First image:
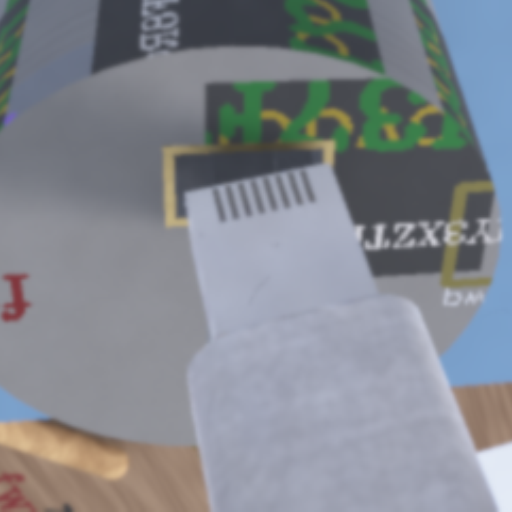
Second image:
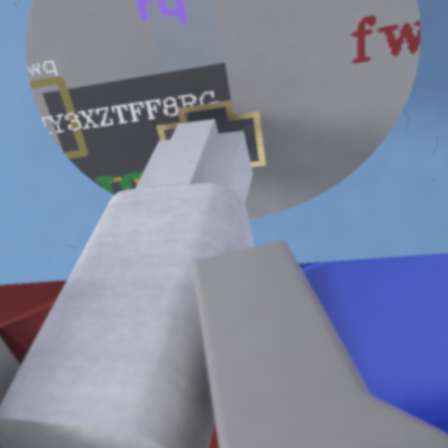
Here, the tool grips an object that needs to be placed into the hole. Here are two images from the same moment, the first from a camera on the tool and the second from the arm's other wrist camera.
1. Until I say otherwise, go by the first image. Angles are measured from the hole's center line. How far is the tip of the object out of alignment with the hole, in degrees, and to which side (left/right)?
9 degrees, left
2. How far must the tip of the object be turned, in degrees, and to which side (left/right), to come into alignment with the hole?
9 degrees, right
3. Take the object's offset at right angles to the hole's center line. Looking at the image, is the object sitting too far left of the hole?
No
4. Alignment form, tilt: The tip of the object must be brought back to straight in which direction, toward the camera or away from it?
The tip must be brought back 4° away from the camera.
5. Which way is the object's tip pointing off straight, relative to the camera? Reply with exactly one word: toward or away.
toward
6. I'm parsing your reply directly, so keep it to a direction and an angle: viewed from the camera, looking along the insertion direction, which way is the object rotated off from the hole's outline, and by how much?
counterclockwise 4°
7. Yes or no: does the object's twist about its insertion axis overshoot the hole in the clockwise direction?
No
